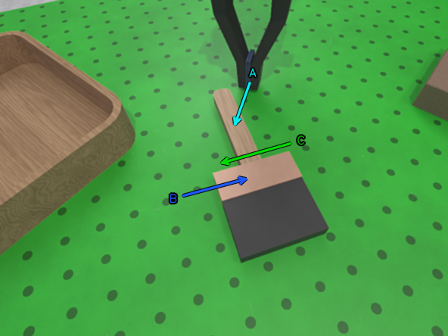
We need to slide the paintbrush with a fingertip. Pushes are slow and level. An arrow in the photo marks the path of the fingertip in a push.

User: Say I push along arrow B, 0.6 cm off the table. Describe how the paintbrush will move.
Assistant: It slides along with almost no turn.
